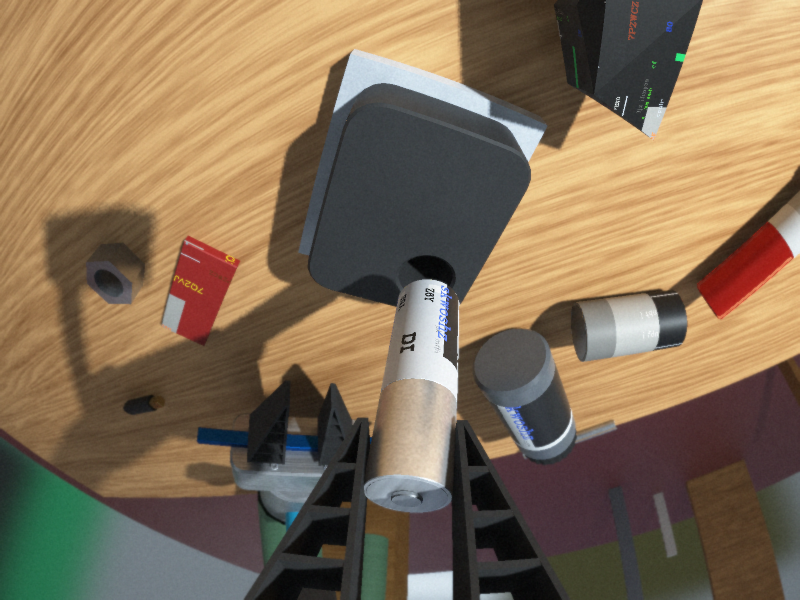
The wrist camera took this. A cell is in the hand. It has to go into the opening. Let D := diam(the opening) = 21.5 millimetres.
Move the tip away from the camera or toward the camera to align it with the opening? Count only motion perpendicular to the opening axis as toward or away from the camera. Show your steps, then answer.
Tip at [428, 303], opening at [425, 279]
Gap along the axis ≈ 23.1 mm
Pushed straight in, it lands at [427, 261]
Its miss has a component of 17.3 px toward the camera
Scale that way ≈ 2.0 px/mm
Offset = 17.3 / 2.0 = 8.6 mm
=> Away
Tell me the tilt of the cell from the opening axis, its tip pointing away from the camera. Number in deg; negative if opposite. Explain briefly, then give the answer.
If it were straight, the cell would be seen about 43° from end-on
It's seen about 40° from end-on
Its tail end leans 43 - 40 = 3° toward the camera, so its tip points away from the camera
=> 3
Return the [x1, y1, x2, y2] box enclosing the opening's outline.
[398, 257, 452, 299]
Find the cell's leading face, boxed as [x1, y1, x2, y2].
[398, 278, 459, 326]
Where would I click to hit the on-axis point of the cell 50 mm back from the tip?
[415, 426]
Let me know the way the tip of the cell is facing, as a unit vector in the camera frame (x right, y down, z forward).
[0.12, -0.63, 0.77]
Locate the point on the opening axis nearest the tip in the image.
[426, 321]
